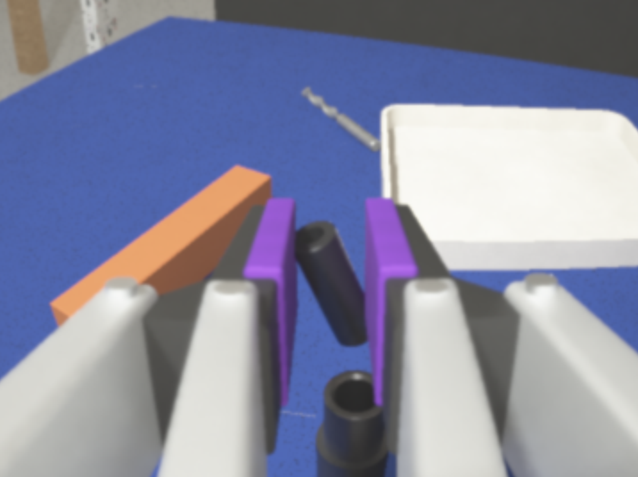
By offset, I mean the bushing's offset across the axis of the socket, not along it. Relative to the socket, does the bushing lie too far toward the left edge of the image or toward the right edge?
It lies too far toward the left edge.
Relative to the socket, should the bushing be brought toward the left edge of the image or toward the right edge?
It should be brought toward the right edge.
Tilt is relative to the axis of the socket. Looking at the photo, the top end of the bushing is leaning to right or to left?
left
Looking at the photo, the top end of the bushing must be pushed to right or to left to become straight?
right
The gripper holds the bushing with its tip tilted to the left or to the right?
The tip is tilted to the right.
